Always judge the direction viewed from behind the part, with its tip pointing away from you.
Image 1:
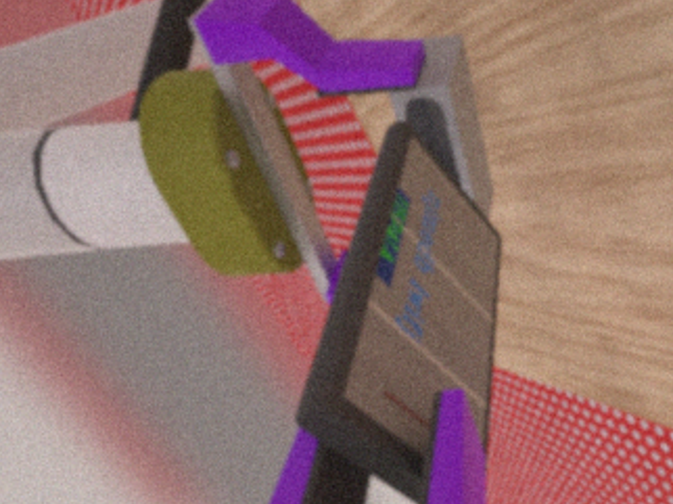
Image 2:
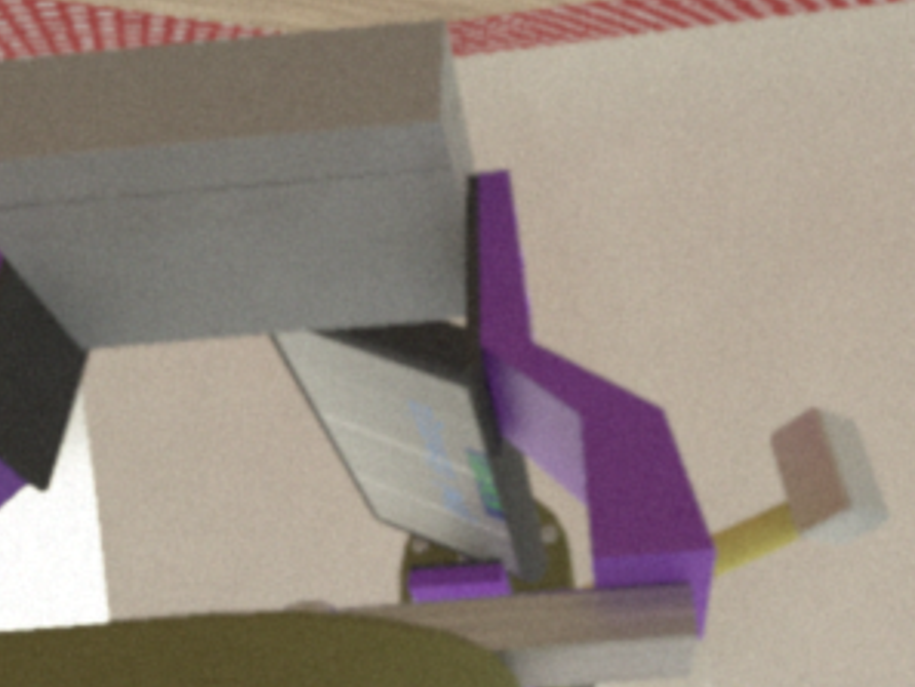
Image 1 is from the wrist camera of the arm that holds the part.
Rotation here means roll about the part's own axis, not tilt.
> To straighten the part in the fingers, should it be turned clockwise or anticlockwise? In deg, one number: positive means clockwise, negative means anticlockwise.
26
